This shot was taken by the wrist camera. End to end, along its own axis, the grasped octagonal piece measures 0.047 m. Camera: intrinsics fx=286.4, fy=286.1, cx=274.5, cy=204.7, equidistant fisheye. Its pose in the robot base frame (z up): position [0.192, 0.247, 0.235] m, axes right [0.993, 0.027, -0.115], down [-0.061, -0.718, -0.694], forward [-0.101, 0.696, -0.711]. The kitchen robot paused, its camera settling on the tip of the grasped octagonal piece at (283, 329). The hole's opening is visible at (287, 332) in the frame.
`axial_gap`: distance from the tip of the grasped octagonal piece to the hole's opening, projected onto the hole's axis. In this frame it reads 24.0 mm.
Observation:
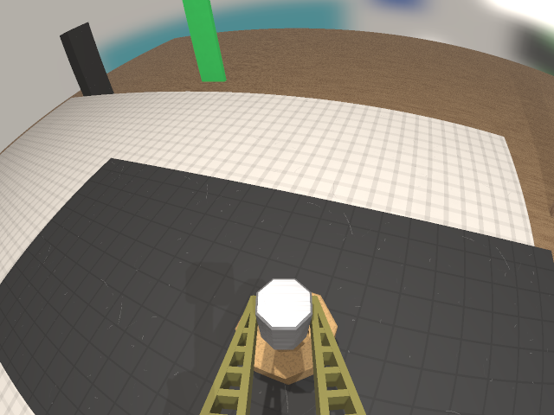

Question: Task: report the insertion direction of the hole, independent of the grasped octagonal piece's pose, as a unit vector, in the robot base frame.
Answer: [0.00, 0.00, -1.00]
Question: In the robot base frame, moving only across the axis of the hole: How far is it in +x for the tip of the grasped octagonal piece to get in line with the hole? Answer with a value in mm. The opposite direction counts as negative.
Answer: 0.8
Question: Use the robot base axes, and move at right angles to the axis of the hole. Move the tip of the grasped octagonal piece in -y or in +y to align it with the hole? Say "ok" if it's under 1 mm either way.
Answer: +y
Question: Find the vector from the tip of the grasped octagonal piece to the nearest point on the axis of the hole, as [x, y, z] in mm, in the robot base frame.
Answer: [0.8, 6.0, 0.0]
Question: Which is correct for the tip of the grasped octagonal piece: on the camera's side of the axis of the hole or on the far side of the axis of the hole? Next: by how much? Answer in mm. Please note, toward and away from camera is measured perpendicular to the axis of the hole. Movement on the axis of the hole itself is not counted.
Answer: Camera's side, 5.6 mm
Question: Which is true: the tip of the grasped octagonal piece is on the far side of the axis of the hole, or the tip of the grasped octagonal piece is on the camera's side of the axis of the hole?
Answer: Camera's side
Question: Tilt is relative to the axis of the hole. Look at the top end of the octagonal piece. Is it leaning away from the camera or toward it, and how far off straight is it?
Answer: Toward the camera, 3 degrees
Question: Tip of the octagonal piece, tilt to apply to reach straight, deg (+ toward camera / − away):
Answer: 3°
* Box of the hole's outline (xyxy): [267, 313, 308, 351]
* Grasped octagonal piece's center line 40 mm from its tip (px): (283, 307)
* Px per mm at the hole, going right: 1.4
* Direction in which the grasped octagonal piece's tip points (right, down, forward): [0.03, 0.67, 0.74]
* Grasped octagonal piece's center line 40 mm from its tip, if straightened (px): (277, 304)
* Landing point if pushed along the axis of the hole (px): (286, 339)
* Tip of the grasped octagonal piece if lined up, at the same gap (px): (285, 320)
